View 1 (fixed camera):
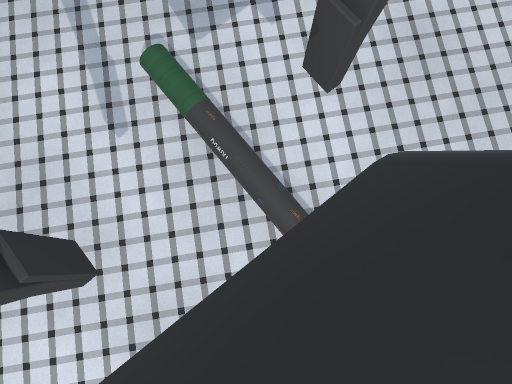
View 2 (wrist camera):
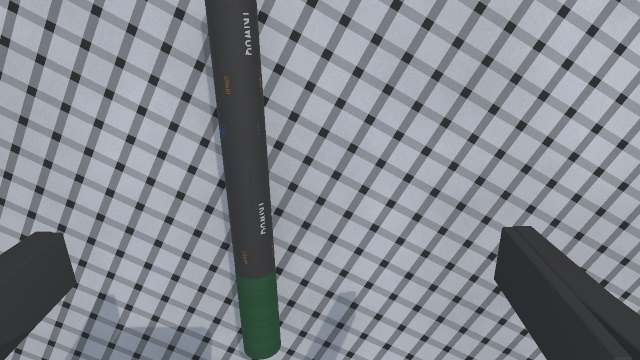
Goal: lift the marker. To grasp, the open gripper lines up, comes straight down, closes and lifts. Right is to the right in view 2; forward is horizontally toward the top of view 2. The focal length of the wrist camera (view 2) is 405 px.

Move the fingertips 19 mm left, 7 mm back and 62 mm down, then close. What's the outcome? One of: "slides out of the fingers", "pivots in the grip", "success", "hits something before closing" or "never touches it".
success

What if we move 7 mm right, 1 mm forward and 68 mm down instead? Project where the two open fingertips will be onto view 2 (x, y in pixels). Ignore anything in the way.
(195, 156) and (445, 152)

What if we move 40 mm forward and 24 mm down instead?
(92, 58) and (483, 50)

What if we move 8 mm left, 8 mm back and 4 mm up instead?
(30, 300) and (460, 297)
